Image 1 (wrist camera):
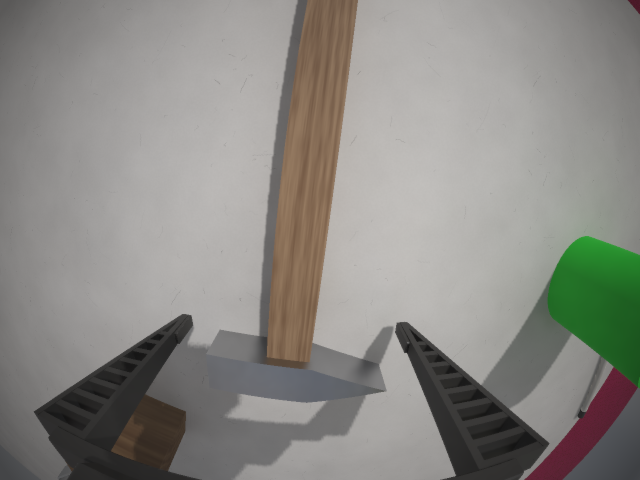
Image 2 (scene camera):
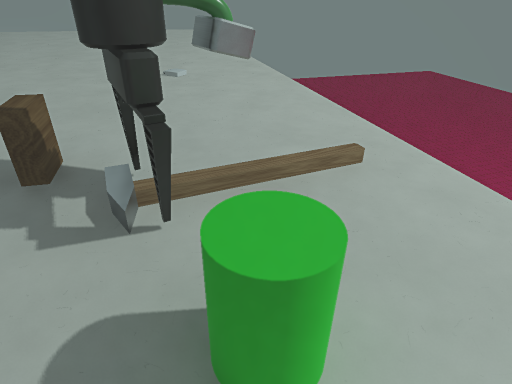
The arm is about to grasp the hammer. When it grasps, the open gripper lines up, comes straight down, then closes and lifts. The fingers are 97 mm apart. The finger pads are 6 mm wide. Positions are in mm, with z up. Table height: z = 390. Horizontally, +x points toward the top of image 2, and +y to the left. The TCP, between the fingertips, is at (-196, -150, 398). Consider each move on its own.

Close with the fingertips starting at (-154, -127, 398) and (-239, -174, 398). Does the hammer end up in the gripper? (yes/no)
yes

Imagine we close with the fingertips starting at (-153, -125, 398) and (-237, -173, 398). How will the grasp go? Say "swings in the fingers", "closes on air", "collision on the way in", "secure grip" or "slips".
secure grip

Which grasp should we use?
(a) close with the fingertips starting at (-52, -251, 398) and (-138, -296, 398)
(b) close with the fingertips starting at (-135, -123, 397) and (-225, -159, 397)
(b)

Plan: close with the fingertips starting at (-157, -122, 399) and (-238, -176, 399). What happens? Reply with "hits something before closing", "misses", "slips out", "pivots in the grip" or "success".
success

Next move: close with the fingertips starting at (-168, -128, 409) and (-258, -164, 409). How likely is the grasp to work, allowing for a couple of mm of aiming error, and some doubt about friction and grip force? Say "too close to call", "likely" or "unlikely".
unlikely

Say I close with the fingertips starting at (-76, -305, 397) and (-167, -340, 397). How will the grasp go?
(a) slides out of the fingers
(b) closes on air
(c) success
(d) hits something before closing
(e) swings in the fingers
e

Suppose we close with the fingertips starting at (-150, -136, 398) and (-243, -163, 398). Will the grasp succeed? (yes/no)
yes

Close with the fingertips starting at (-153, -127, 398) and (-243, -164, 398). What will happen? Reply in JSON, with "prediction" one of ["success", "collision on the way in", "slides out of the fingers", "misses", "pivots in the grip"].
{"prediction": "success"}

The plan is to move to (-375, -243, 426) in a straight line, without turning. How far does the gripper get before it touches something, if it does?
About 39 mm

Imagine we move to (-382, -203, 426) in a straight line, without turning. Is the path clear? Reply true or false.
false
